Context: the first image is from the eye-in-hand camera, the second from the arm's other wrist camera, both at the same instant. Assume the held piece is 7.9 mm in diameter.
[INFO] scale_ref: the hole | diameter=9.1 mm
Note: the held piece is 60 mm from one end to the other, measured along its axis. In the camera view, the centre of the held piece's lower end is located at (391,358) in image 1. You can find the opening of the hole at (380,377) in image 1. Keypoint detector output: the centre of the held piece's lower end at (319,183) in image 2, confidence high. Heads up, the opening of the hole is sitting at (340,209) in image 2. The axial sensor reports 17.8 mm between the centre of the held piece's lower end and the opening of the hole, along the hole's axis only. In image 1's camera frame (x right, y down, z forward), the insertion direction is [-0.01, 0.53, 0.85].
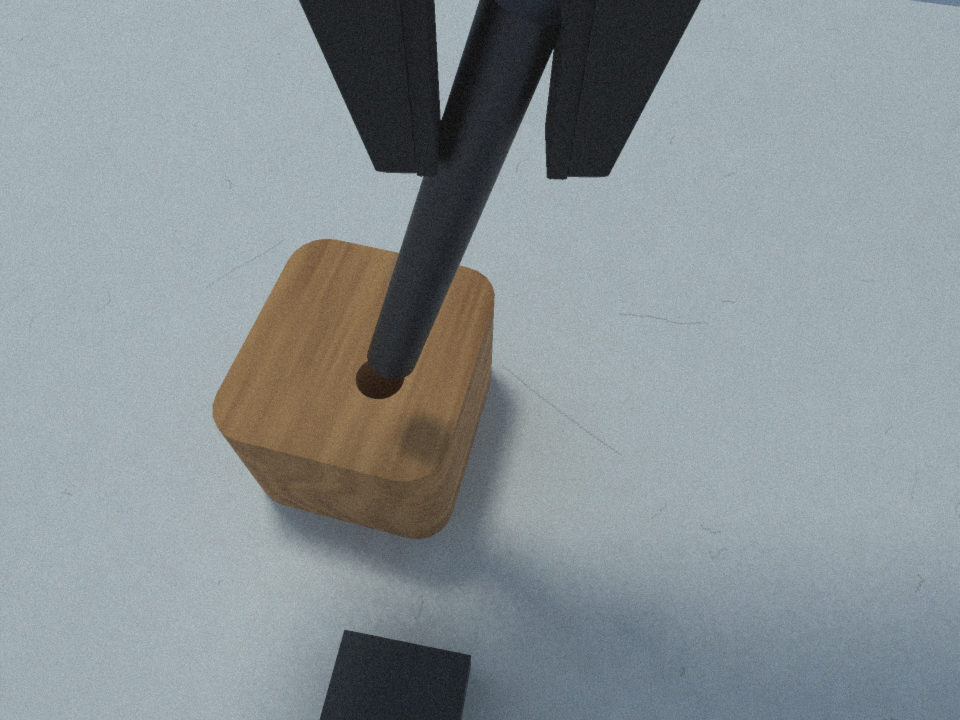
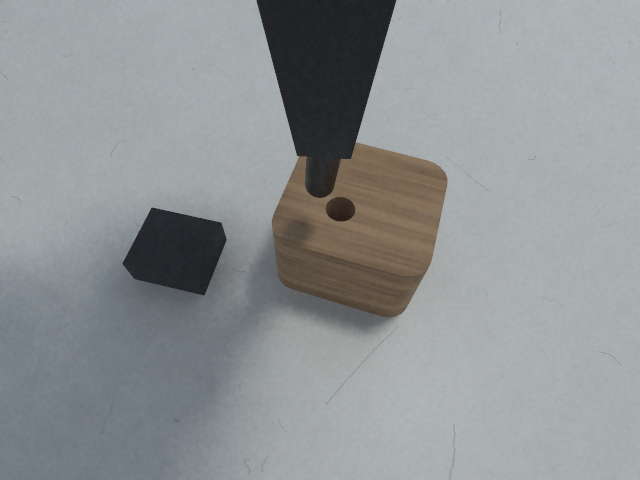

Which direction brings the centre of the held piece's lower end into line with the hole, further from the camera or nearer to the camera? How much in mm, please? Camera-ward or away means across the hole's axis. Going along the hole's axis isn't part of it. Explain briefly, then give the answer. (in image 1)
Image 1: bottom at (391,358), hole at (380,377)
Image 2: bottom at (319,183), hole at (340,209)
Let g be the gap along the axis, d the offset away from image 1's camera, and s the offset to the right in image 1
s ≈ 2.6 mm
In image 1 it looks 2.6 mm out along the axis: 0.52 g + 0.86 d - 0.02 s = 2.6
In image 2 it looks -6.3 mm across the axis (right is positive): 0.94 d + 0.33 s = -6.3
Solving: g = 17.7 mm, d = -7.6 mm
Final answer: 7.6 mm further
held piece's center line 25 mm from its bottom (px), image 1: (430,254)
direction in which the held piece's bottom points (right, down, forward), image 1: [-0.30, 0.53, 0.79]
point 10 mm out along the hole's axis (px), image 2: (343,189)
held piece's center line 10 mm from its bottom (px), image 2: (321,169)
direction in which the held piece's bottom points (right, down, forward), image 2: [-0.06, 0.22, 0.97]
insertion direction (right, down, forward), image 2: [-0.03, 0.50, 0.86]
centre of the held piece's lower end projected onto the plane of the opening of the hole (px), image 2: (317,220)
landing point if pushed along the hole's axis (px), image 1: (401,409)
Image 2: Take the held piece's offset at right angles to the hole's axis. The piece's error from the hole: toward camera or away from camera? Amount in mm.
Toward camera, 4.7 mm.
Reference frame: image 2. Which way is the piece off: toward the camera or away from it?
Toward the camera, 4.7 mm.
